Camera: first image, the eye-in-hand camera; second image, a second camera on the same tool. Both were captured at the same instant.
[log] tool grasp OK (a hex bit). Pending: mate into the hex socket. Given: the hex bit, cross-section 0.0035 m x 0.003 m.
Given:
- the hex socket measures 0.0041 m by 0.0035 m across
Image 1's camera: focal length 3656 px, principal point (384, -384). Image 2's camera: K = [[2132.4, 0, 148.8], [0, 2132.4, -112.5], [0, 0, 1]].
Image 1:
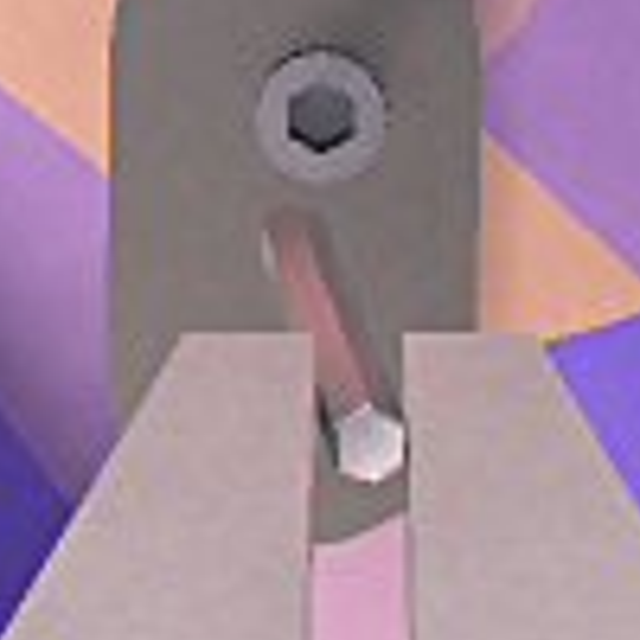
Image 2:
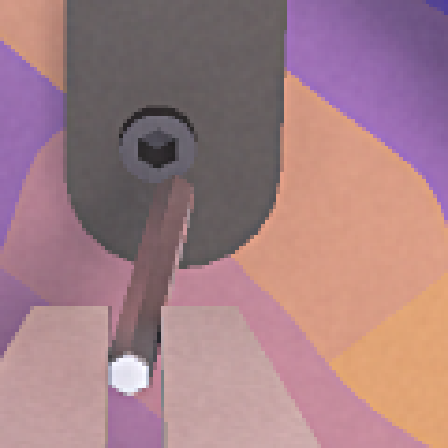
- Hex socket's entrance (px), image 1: (320, 117)
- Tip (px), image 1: (290, 233)
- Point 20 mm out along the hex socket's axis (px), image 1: (316, 175)
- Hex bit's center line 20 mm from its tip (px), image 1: (336, 353)
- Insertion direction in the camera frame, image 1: [-0.01, 0.00, 1.00]
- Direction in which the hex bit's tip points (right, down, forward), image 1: [-0.12, -0.10, 0.99]
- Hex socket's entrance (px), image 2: (158, 149)
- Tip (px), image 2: (175, 193)
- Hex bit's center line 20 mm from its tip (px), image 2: (148, 295)
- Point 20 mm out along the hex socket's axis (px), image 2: (160, 259)
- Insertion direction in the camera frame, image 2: [-0.01, -0.34, 0.94]
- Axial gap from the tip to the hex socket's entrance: 15 mm
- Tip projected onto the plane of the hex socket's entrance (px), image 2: (172, 113)
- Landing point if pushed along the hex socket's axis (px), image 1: (296, 184)
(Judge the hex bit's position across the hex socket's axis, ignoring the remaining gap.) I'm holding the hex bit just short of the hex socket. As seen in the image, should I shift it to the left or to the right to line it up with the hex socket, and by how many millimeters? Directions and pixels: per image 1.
To the right, 1 mm
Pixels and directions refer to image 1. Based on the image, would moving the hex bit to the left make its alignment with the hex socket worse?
Yes
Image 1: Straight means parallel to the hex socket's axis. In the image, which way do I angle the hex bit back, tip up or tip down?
Tip down
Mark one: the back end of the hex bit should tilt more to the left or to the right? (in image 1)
left
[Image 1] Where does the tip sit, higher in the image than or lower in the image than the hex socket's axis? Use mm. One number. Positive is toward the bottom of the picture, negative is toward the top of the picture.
4
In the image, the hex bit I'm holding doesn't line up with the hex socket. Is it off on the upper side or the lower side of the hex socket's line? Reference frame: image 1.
lower
